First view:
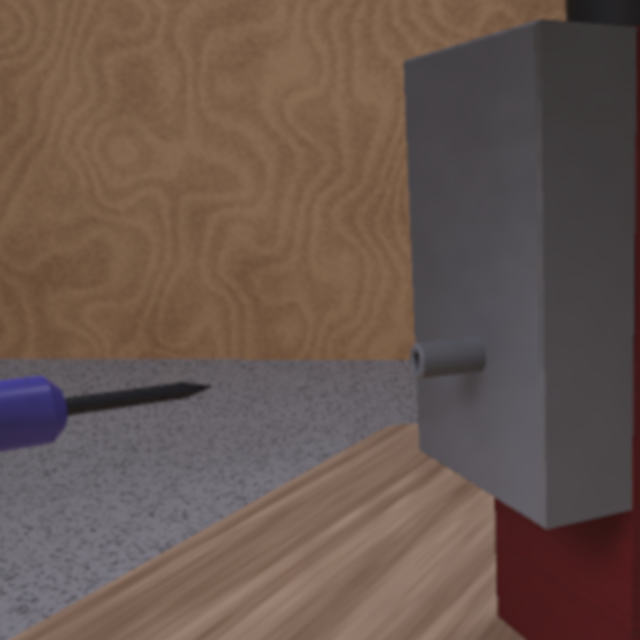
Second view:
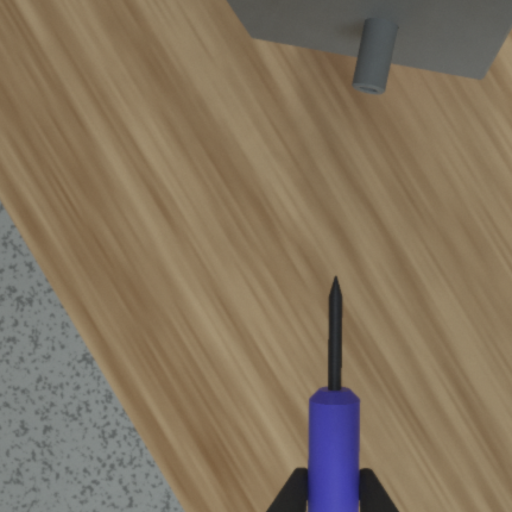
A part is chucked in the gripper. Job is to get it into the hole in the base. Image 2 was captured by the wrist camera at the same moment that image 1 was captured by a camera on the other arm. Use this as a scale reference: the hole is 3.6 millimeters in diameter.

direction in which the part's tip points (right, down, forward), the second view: [0.01, -1.00, -0.01]
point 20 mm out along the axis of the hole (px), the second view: (347, 190)
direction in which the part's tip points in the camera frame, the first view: [0.75, -0.13, 0.65]
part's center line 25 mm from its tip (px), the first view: (42, 410)
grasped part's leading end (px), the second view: (335, 275)
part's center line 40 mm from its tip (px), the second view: (333, 477)
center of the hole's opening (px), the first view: (415, 361)
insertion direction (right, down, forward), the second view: [0.20, -0.98, -0.04]
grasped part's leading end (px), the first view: (210, 386)
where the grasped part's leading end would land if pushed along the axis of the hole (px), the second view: (373, 91)
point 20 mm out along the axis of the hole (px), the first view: (309, 373)
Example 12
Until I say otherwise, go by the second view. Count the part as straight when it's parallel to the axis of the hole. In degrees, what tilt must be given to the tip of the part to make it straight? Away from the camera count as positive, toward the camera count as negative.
-2°
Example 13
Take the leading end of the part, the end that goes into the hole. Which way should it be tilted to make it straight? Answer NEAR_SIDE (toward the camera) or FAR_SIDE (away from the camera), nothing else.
NEAR_SIDE
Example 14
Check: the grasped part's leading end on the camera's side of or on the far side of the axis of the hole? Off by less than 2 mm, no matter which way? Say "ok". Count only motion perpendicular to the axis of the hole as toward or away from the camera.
ok
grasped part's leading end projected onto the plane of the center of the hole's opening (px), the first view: (418, 362)
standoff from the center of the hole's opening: 36.8 mm
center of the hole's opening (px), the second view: (368, 90)
